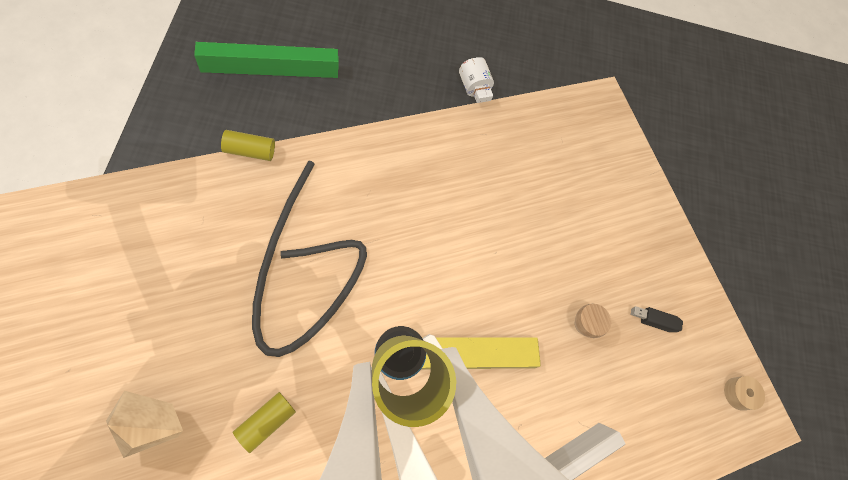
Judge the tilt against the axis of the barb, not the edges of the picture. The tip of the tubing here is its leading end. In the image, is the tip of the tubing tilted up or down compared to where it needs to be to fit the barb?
up
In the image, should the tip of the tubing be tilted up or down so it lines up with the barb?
down
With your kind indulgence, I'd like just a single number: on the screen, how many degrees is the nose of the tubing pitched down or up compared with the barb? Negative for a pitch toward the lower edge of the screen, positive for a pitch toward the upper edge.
+5.1°
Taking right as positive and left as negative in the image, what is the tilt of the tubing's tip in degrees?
-2.9°
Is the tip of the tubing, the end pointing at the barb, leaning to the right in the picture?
No
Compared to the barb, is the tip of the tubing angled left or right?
Left.
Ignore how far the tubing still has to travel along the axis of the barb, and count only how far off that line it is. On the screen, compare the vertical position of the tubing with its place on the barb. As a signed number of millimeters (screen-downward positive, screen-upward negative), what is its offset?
+5 mm
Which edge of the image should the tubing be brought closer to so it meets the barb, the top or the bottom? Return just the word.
top
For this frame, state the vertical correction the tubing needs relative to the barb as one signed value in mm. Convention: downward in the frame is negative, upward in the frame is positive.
+5 mm
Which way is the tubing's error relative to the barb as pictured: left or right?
Right
